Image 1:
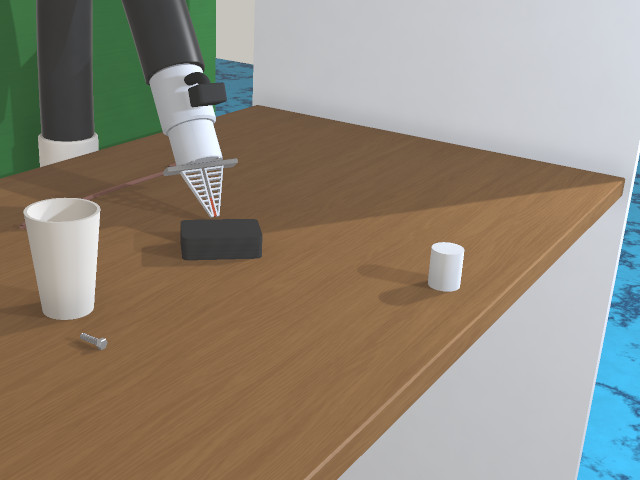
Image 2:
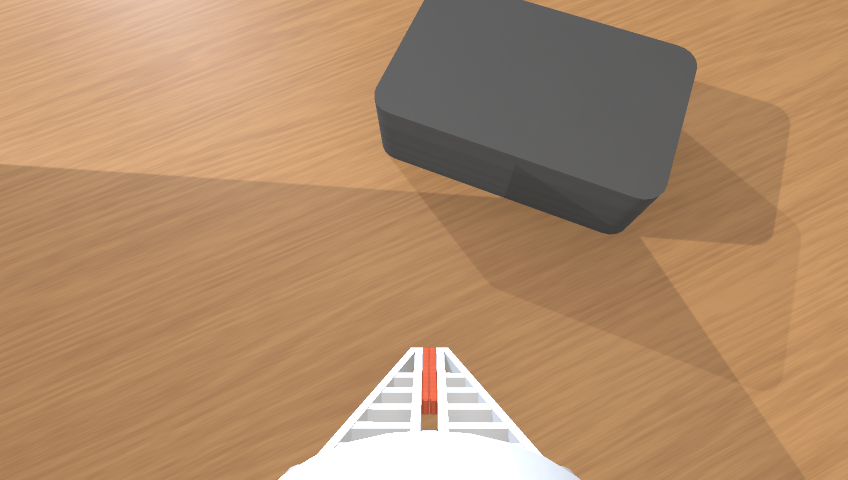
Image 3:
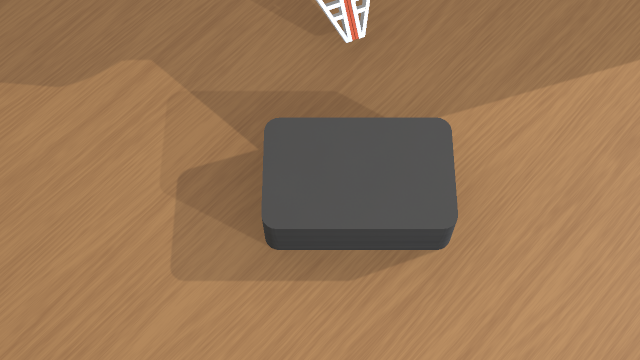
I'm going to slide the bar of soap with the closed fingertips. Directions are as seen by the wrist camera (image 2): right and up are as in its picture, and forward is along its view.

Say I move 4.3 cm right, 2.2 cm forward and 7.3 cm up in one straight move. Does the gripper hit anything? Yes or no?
Yes

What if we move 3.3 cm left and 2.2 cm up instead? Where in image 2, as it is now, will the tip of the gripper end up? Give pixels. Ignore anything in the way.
(313, 277)

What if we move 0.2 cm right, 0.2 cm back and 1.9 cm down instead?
(436, 423)

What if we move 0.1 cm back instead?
(429, 354)

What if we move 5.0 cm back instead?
(432, 424)
